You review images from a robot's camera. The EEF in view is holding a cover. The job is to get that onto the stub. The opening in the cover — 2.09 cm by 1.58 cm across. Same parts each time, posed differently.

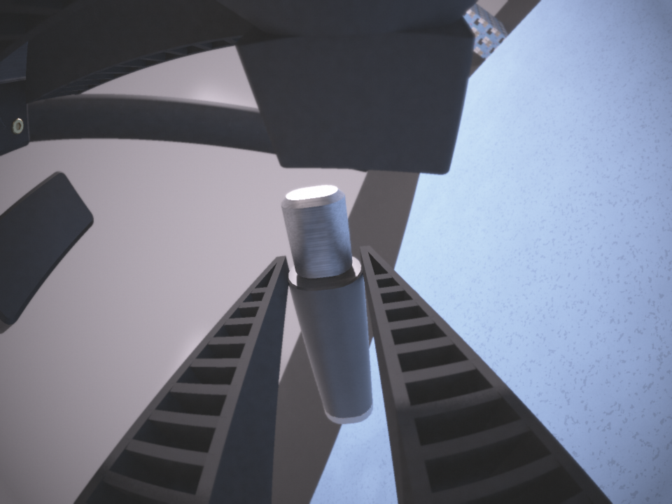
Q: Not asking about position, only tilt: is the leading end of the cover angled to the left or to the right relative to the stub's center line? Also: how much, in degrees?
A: Right, 2 degrees
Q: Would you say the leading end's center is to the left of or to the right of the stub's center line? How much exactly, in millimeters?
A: Right, 15.5 mm

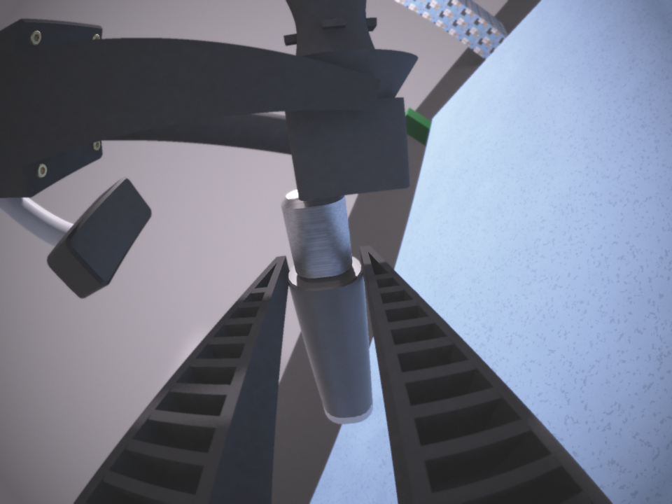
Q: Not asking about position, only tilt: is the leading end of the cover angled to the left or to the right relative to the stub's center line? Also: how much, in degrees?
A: 0 degrees
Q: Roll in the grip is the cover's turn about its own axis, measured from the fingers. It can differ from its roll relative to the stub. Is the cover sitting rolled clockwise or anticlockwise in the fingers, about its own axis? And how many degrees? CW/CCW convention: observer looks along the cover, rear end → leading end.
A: 0 degrees
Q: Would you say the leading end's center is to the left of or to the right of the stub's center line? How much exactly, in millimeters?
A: Right, 12.2 mm

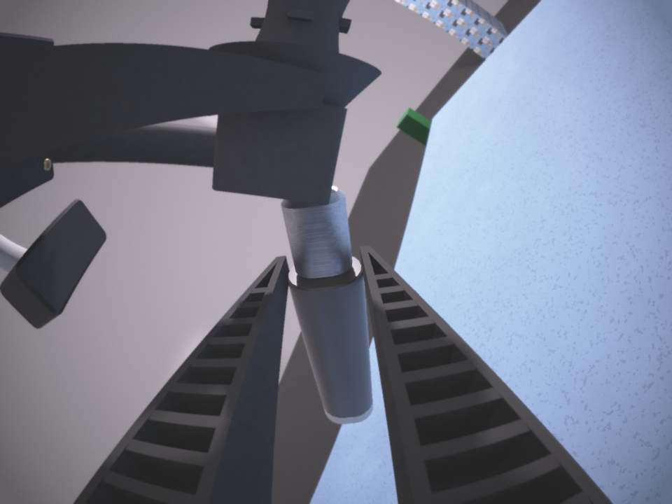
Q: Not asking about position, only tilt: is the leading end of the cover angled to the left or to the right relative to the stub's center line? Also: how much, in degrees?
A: Left, 18 degrees
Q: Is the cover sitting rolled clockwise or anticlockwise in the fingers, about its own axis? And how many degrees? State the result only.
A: Clockwise, 7 degrees
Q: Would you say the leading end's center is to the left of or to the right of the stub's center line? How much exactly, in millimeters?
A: Left, 10.3 mm

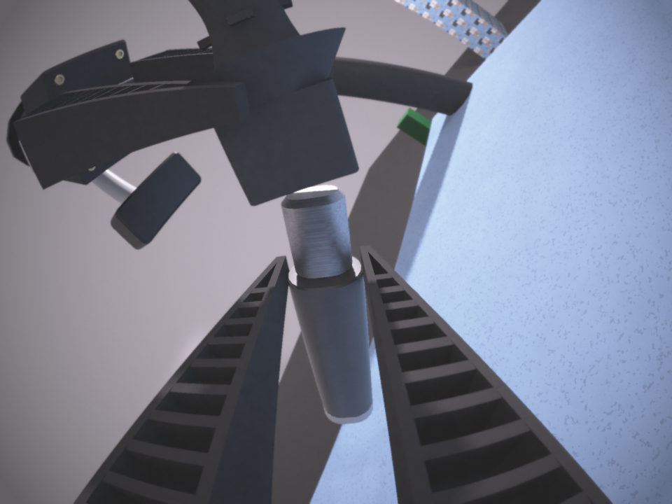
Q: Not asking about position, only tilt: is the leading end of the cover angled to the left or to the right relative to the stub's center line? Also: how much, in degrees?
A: Right, 10 degrees
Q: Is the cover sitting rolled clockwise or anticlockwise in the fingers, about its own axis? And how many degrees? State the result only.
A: Anticlockwise, 29 degrees
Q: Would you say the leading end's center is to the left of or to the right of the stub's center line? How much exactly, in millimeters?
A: Left, 1.5 mm

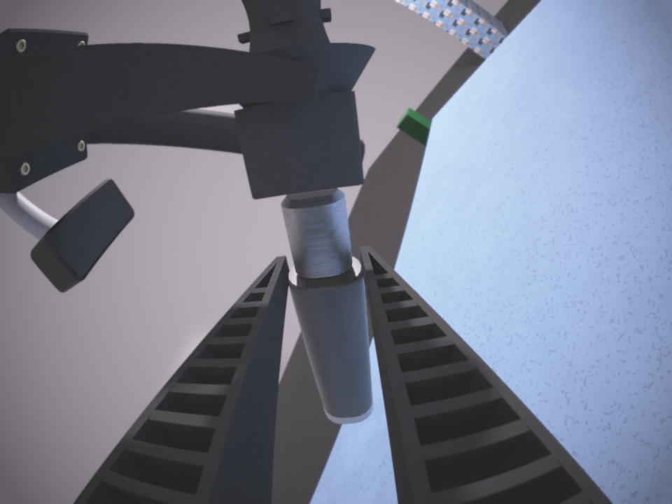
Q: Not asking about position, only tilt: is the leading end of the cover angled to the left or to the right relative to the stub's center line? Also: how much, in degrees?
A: 0 degrees
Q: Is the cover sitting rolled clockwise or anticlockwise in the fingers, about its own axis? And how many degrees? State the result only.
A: 0 degrees
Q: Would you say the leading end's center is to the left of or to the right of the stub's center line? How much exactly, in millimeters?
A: 0.0 mm
